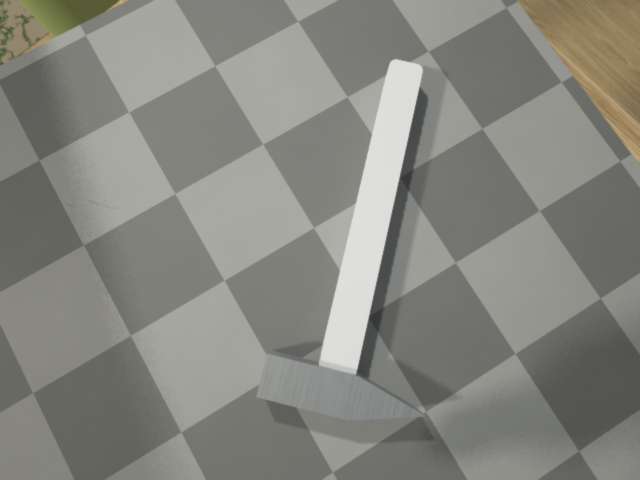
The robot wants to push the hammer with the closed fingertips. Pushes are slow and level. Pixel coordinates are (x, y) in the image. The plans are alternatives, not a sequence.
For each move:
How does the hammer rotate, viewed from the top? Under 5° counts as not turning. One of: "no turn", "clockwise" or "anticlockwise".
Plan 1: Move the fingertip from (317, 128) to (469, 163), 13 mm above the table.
clockwise
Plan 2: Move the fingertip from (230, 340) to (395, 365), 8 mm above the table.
clockwise
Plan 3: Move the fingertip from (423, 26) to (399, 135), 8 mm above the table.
no turn
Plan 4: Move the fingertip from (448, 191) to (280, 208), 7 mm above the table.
anticlockwise
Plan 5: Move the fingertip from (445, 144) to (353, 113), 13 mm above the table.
anticlockwise
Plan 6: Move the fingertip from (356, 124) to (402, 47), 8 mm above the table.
no turn
